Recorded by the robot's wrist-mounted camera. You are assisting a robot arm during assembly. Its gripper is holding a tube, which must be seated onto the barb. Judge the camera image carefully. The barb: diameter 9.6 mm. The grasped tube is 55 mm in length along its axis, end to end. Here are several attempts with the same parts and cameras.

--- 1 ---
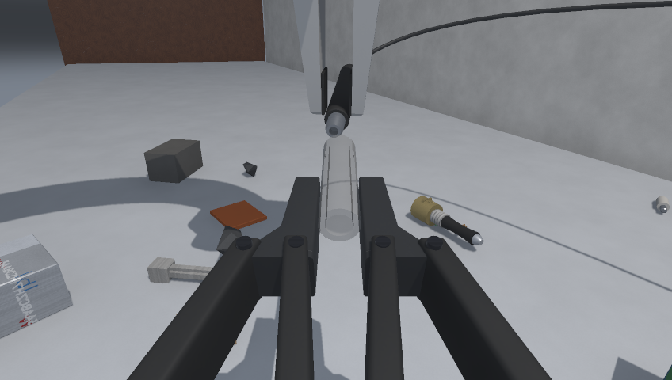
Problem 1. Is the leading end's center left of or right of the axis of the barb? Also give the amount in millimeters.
right, 5 mm
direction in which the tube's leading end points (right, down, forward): [0.00, -0.58, 0.81]

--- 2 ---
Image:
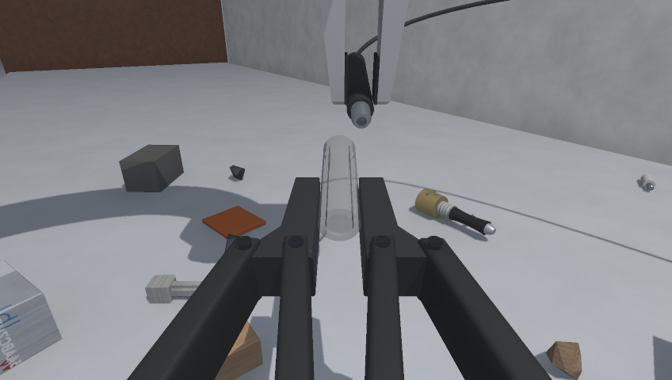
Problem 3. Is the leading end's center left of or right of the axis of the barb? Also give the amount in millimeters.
left, 11 mm
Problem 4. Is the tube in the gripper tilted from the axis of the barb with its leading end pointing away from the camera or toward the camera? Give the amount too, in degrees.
0.0 degrees
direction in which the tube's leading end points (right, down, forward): [0.00, -0.58, 0.82]

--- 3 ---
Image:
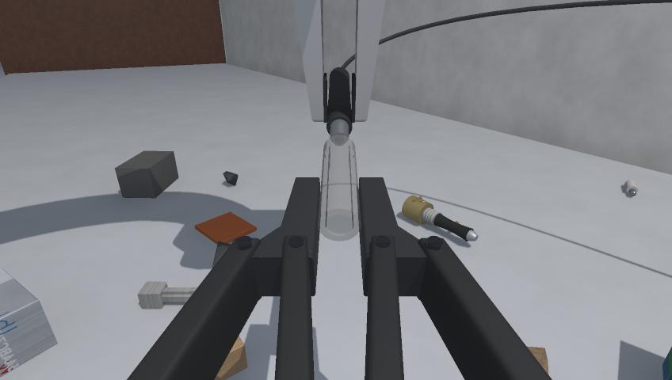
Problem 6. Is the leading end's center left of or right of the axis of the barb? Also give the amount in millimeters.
0 mm
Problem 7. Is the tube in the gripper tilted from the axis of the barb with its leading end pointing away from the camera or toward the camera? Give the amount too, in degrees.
0.0 degrees
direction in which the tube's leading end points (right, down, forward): [0.00, -0.58, 0.81]

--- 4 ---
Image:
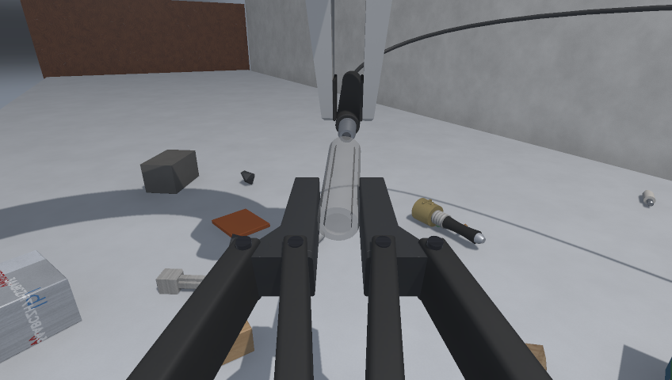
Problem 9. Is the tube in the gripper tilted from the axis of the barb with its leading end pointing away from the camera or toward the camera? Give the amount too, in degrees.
0.0 degrees
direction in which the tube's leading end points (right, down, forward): [0.06, -0.56, 0.82]

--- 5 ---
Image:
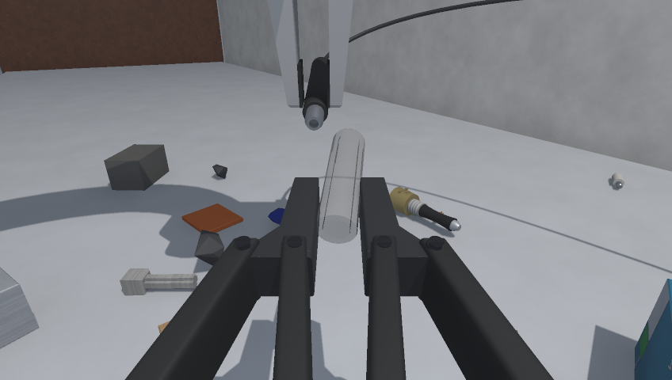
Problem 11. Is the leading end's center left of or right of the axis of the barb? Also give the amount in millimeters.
right, 17 mm
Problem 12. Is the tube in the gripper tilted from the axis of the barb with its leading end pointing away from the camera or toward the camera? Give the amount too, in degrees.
toward, 6.7 degrees
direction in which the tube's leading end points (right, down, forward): [0.10, -0.66, 0.74]

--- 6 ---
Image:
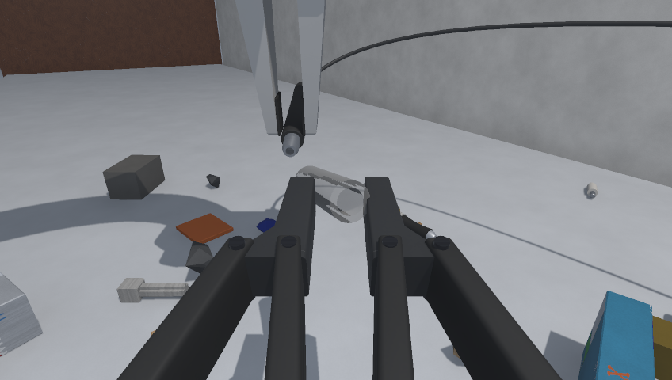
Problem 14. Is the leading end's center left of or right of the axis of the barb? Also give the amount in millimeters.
right, 13 mm
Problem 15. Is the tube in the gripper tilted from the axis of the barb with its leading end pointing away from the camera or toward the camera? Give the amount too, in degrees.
away, 29.7 degrees
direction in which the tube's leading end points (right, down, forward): [-0.33, -0.15, 0.93]

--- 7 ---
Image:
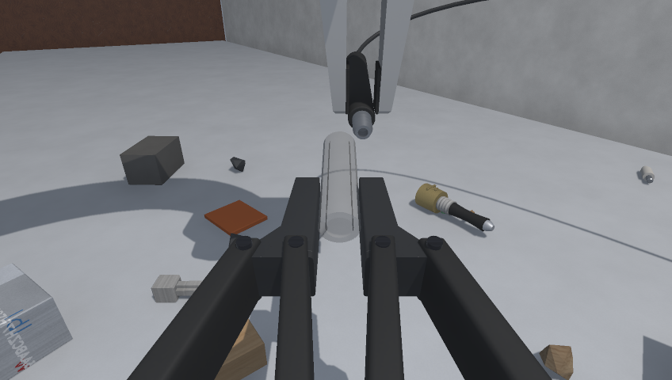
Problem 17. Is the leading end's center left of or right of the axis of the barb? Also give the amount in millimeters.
left, 11 mm
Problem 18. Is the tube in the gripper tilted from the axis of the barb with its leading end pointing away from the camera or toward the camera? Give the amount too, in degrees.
0.0 degrees
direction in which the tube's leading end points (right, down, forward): [0.00, -0.63, 0.78]

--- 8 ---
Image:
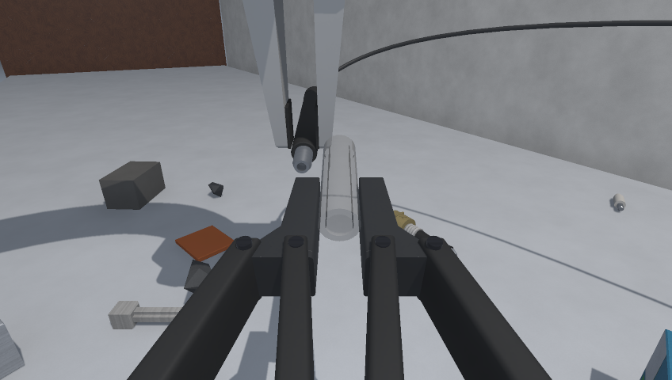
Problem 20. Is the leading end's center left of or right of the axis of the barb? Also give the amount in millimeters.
right, 17 mm
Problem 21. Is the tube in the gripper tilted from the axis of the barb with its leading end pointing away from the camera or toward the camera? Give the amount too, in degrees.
away, 0.1 degrees
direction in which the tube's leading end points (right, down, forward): [0.00, -0.58, 0.81]
